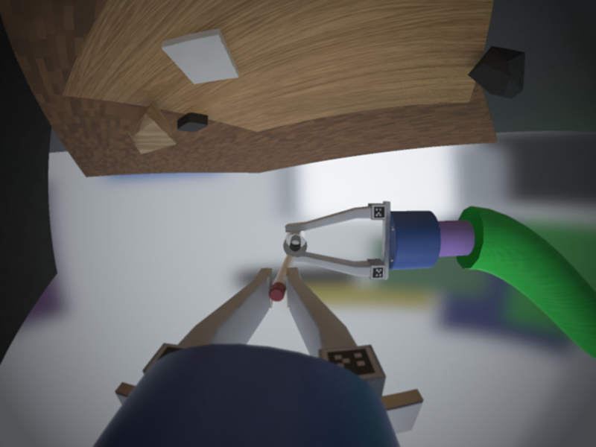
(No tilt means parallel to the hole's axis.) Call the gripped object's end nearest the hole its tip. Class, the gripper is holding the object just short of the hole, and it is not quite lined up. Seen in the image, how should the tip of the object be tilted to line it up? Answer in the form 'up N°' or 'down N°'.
up 1.8°

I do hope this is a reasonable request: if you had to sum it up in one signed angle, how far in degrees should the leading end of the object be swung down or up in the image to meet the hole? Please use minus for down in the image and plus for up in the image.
+1.8°

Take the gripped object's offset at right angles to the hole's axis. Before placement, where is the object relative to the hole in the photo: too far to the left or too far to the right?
It's too far to the left.

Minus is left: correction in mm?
3.5 mm

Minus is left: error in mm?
-3.5 mm

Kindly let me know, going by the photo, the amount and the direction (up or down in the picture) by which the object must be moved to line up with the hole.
Up, 7.6 mm

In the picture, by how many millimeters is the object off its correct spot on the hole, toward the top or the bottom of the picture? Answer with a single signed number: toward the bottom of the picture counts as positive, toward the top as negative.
+7.6 mm

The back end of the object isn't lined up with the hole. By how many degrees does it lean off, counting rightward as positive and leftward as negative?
-2.4°
